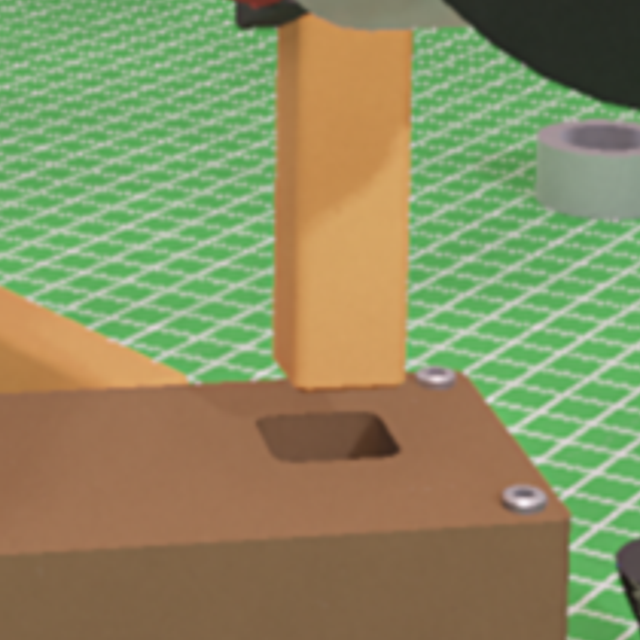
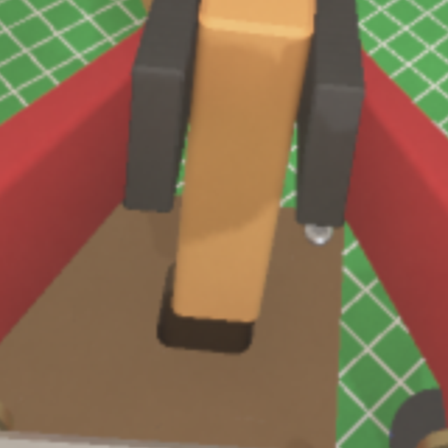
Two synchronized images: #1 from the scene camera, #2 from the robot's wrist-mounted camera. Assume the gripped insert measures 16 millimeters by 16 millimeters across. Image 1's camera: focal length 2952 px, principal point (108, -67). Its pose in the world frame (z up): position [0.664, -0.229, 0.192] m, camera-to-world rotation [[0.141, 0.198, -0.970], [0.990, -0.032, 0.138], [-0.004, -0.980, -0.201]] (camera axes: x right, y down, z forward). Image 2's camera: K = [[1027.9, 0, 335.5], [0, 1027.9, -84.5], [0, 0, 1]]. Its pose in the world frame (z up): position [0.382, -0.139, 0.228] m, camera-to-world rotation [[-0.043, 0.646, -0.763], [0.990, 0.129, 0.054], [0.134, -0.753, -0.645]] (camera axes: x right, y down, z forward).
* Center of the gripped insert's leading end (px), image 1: (337, 375)
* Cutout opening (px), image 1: (327, 436)
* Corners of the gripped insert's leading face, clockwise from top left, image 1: (278, 362), (373, 357), (399, 388), (301, 393)
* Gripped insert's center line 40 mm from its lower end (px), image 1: (342, 95)
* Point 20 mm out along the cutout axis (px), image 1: (328, 300)
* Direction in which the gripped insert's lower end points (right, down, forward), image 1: [0.00, 0.99, 0.16]
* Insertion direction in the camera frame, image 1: [0.00, 0.98, 0.20]
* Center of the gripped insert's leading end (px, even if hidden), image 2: (218, 282)
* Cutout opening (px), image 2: (208, 305)
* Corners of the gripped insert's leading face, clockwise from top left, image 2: (186, 246), (258, 253), (253, 319), (176, 313)
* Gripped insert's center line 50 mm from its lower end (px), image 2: (243, 106)
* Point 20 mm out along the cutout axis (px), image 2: (214, 249)
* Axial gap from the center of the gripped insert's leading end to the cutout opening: 9.0 mm
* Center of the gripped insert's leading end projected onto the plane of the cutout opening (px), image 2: (216, 306)
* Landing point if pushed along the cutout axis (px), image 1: (337, 435)
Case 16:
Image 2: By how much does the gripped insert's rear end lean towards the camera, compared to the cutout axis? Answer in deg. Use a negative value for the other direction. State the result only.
-2
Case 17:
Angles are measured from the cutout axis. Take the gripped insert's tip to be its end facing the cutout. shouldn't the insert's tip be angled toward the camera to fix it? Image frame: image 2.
no
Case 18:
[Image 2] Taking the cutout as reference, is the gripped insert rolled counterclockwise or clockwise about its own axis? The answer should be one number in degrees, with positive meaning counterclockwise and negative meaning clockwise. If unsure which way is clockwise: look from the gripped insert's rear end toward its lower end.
2
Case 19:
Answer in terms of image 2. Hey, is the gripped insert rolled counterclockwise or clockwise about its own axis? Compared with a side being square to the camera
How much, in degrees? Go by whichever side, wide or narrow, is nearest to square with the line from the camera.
Counterclockwise, 2°
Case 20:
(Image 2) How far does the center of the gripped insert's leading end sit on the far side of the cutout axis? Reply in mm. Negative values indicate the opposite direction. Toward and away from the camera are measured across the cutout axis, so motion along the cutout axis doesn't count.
-0.1
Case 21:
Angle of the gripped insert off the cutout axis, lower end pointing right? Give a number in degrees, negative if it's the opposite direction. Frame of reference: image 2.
-1
